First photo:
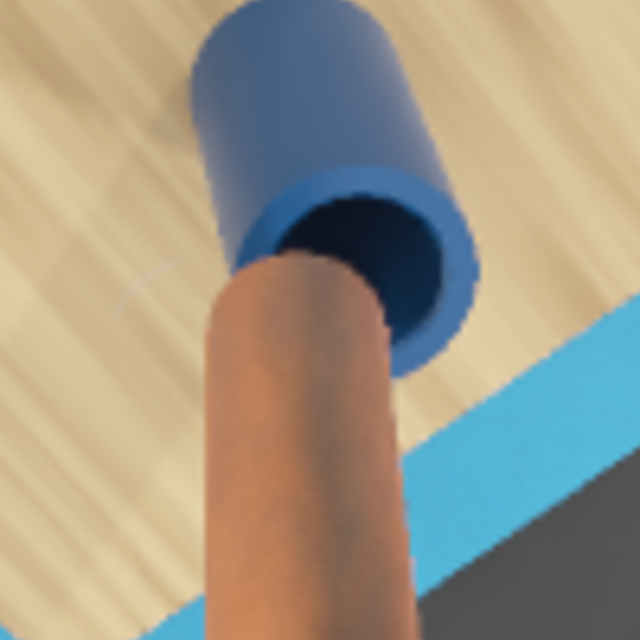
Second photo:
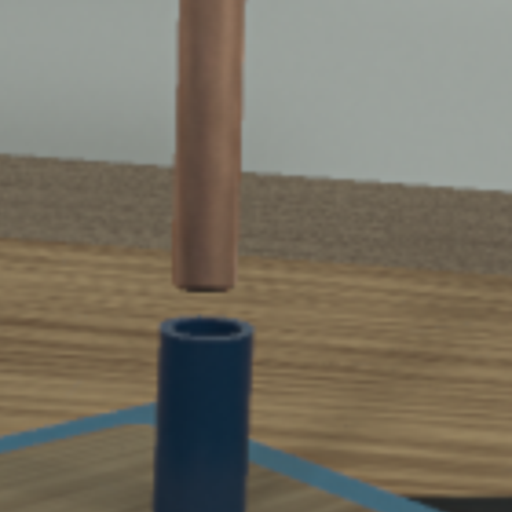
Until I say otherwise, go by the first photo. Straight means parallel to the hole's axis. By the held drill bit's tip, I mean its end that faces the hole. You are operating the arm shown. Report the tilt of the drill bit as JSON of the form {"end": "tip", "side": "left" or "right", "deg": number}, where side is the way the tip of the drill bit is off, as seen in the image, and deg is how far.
{"end": "tip", "side": "right", "deg": 5}
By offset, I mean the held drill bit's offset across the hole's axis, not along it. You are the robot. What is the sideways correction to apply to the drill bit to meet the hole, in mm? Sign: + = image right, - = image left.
+4.8 mm
